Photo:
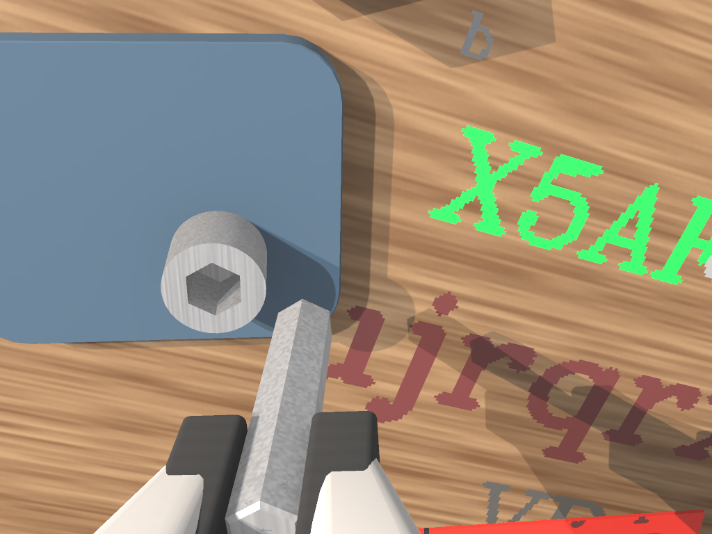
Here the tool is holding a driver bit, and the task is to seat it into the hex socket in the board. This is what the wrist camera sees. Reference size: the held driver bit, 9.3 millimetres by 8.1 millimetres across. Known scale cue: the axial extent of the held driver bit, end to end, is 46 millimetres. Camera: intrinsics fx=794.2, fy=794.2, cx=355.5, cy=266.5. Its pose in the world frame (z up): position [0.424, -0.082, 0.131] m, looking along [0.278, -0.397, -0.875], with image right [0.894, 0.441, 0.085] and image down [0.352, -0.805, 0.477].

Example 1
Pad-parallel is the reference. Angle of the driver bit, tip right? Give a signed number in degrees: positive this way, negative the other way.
0
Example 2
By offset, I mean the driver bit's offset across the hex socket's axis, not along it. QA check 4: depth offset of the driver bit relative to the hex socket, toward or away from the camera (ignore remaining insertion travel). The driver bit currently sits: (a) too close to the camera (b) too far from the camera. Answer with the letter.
b
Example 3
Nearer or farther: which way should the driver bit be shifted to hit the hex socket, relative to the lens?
Nearer
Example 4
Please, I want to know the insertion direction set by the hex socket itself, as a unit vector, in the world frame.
[0.00, 0.00, -1.00]
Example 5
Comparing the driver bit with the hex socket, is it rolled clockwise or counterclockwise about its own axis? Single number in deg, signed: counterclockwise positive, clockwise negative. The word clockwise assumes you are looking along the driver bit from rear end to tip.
5
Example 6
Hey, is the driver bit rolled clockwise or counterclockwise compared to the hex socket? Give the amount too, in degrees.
counterclockwise, 5 degrees
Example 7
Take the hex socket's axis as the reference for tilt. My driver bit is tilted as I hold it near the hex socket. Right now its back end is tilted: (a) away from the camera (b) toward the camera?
b
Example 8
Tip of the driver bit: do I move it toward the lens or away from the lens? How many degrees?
Toward the lens, 2°
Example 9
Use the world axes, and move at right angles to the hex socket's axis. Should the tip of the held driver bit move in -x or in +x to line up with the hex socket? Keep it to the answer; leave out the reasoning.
-x
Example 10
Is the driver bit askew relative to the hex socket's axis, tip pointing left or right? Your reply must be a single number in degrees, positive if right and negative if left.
7
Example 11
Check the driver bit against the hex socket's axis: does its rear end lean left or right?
left
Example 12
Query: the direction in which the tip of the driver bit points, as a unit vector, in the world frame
[0.13, 0.02, -0.99]
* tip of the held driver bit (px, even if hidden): (305, 323)
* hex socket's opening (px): (213, 289)
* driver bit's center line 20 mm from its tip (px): (291, 397)
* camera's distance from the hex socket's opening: 13.0 cm
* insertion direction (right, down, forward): [-0.08, -0.48, 0.87]
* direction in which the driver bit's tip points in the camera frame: [0.04, -0.44, 0.90]
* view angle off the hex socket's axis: 30 degrees
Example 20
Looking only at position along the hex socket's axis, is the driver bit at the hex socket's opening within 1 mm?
no
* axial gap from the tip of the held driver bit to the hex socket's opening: 6.1 mm
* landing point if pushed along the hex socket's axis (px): (304, 303)
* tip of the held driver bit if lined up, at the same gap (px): (210, 309)
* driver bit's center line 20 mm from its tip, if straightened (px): (309, 402)
